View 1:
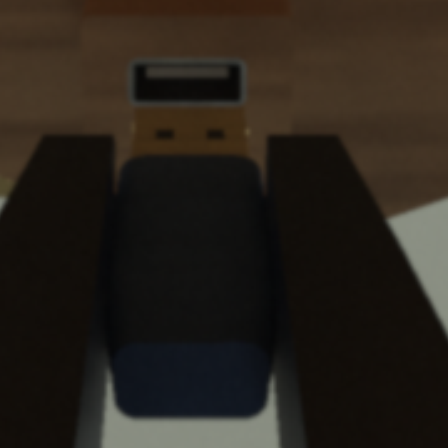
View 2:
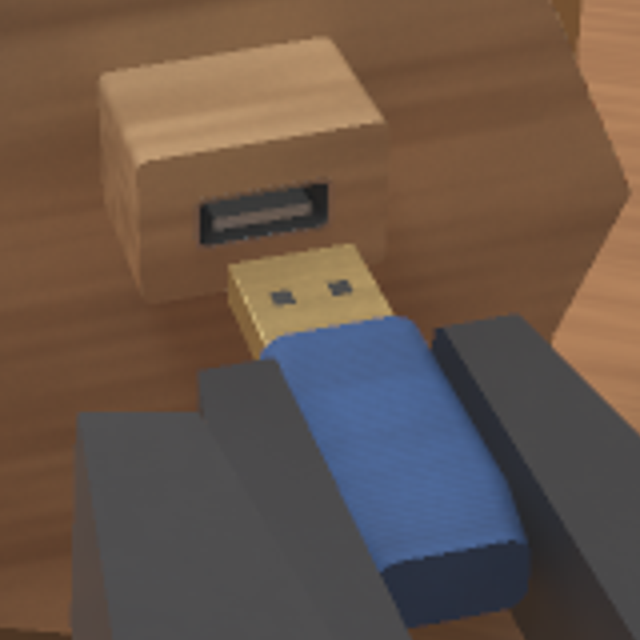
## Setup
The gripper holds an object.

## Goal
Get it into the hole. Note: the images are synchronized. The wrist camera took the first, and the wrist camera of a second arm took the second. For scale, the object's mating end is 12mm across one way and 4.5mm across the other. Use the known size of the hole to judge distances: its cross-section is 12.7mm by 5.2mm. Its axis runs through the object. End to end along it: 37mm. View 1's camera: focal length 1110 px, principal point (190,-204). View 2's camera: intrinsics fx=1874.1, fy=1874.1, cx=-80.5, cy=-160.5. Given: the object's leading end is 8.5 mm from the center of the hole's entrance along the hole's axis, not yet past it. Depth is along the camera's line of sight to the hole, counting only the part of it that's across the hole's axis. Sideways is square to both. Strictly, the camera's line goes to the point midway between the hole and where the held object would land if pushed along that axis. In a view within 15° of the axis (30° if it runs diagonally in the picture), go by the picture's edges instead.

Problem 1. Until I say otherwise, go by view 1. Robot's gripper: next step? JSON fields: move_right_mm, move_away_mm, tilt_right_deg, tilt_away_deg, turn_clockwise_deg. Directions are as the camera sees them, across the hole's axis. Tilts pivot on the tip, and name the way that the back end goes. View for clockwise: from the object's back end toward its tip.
{"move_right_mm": -0.3, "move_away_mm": 0.0, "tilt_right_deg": 0, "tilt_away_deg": 0, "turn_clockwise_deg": 0}

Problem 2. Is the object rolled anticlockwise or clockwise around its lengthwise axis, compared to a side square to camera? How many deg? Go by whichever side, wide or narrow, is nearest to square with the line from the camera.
0°
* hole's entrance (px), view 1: (187,82)
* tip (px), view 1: (189,122)
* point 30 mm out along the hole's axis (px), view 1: (186,252)
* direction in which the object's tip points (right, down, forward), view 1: [0.00, -0.27, 0.96]
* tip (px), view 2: (290,271)
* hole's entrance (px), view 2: (264,214)
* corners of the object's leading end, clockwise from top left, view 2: (226,263), (354,241), (353,279), (227,301)
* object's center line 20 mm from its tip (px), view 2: (370,427)
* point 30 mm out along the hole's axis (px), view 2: (381,440)
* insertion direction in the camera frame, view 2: [-0.16, -0.44, 0.89]
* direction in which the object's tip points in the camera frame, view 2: [-0.15, -0.44, 0.89]
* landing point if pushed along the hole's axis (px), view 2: (261,214)
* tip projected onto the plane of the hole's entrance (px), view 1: (189,82)
